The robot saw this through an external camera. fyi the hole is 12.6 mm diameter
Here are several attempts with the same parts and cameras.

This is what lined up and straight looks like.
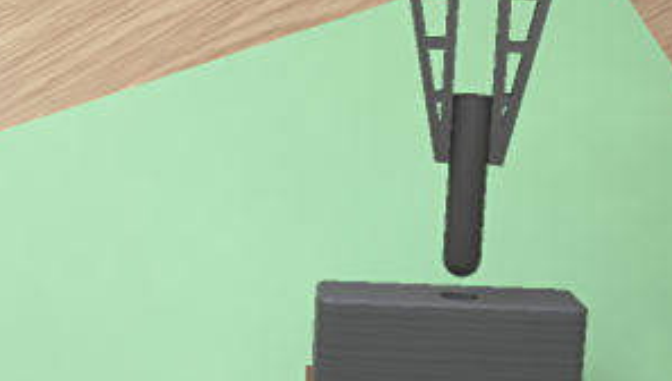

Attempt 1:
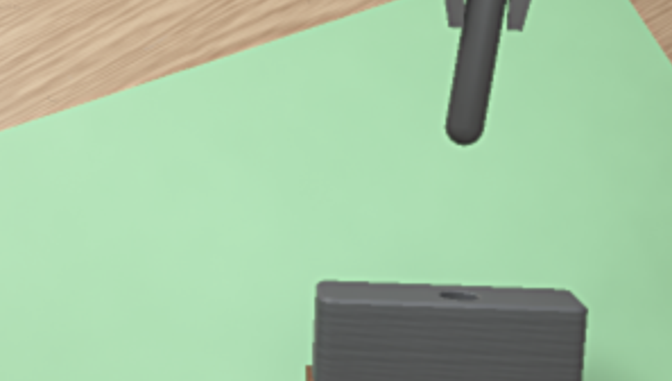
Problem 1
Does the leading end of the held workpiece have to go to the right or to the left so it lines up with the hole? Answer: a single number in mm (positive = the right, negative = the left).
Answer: +2.4
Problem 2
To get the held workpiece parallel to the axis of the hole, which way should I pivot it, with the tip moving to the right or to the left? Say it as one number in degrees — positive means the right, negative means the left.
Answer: +6.0
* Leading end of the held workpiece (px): (461, 145)
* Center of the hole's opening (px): (459, 295)
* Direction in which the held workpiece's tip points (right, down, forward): [-0.15, 0.97, 0.18]

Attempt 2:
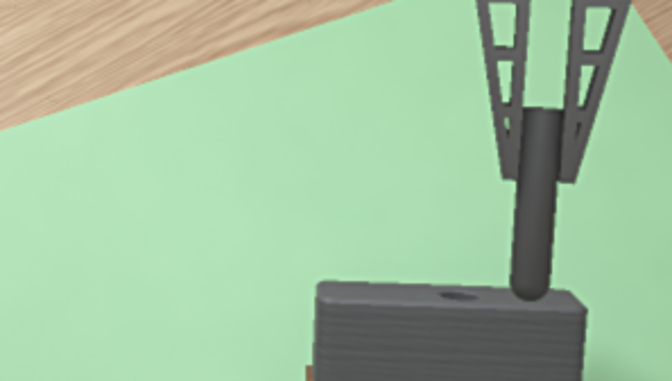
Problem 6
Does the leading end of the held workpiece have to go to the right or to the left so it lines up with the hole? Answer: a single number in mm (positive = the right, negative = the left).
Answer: -21.2
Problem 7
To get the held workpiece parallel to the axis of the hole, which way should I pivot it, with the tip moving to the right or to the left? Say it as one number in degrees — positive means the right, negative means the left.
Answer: -0.1
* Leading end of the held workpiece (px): (528, 301)
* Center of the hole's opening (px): (459, 295)
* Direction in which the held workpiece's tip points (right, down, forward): [-0.05, 0.99, 0.12]

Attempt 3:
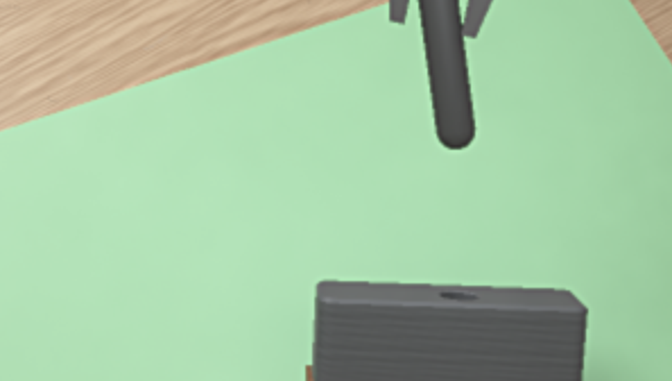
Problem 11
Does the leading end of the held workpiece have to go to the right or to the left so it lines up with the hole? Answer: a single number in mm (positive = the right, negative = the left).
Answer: +3.3
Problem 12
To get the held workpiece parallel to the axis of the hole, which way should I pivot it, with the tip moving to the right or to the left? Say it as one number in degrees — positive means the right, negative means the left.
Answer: -11.1
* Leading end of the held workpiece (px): (458, 149)
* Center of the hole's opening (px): (459, 295)
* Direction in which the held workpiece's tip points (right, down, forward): [0.16, 0.96, 0.22]

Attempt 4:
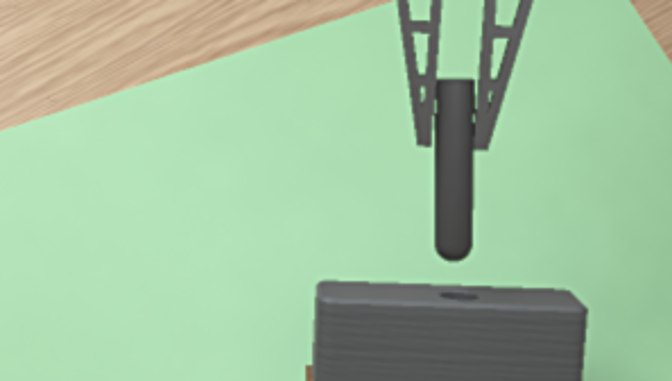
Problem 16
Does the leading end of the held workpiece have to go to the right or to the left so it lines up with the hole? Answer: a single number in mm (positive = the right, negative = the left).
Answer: +2.6
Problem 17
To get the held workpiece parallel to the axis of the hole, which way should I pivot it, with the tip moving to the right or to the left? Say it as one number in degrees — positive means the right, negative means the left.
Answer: -3.1
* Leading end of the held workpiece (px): (453, 261)
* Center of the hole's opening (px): (459, 295)
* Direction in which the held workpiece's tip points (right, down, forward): [0.01, 0.99, 0.17]

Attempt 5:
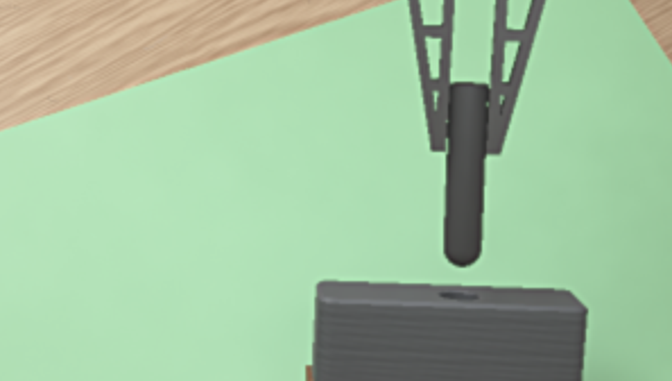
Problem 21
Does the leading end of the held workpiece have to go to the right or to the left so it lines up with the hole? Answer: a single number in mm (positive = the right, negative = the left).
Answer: -0.2
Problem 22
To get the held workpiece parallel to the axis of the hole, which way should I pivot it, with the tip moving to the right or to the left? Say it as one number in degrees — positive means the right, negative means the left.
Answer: -1.5
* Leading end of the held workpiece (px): (461, 266)
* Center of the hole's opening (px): (459, 295)
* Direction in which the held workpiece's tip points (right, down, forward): [-0.02, 0.98, 0.18]

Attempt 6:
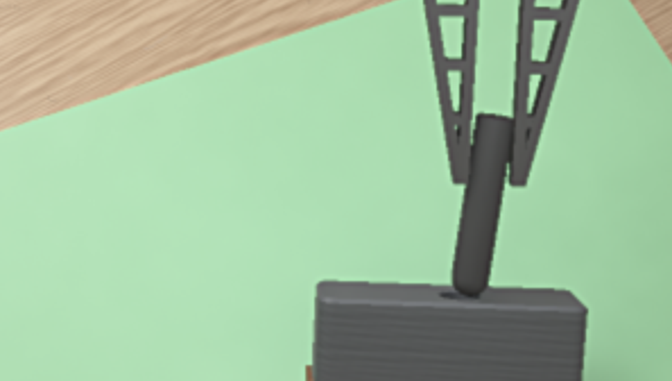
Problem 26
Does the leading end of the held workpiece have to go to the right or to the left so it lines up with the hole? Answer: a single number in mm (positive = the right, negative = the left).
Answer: -2.5
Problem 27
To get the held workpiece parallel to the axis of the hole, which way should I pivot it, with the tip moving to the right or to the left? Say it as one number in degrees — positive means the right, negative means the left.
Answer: +5.0
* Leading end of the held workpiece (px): (467, 295)
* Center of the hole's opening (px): (459, 295)
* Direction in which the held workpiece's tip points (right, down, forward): [-0.13, 0.97, 0.21]

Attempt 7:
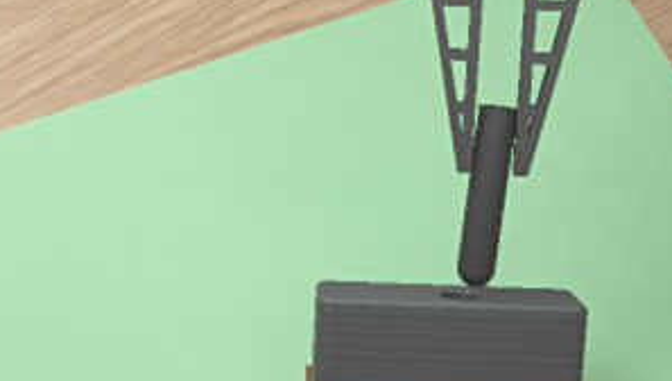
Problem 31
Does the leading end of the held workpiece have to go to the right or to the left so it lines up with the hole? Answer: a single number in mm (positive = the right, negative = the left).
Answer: -4.3
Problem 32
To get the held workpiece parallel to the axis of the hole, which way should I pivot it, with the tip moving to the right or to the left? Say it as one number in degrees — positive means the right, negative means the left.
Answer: +4.0
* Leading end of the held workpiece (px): (473, 286)
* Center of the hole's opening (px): (459, 295)
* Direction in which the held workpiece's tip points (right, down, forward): [-0.12, 0.98, 0.16]
